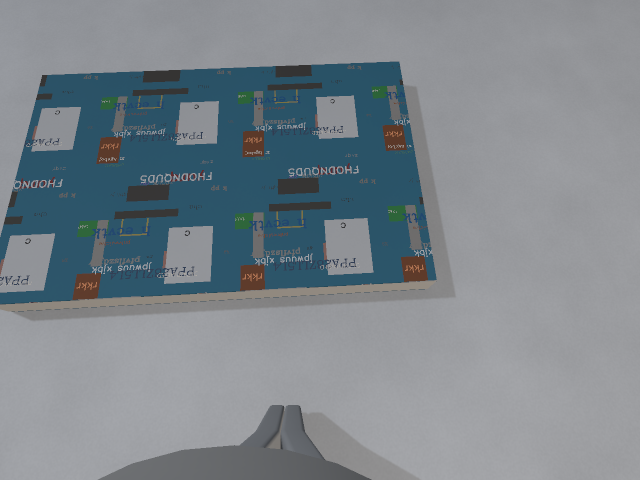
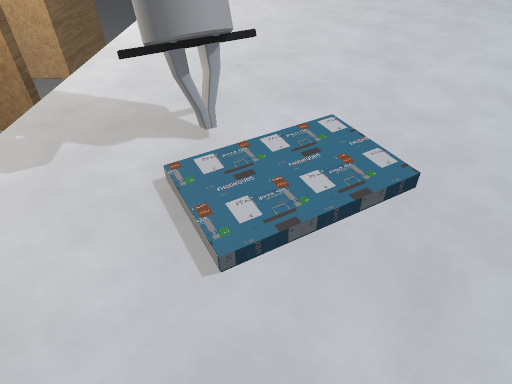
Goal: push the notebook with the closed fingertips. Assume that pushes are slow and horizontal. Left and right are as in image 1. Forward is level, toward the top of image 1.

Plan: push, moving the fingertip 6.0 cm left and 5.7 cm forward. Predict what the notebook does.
It slides, and turns clockwise by about 15° (seen from above).
